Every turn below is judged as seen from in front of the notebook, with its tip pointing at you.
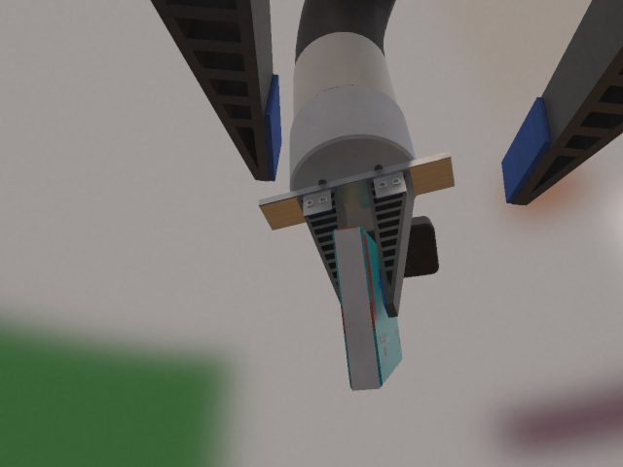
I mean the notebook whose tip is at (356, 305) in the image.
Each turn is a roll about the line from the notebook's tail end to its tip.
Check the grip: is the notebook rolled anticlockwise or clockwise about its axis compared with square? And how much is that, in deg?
clockwise, 5°
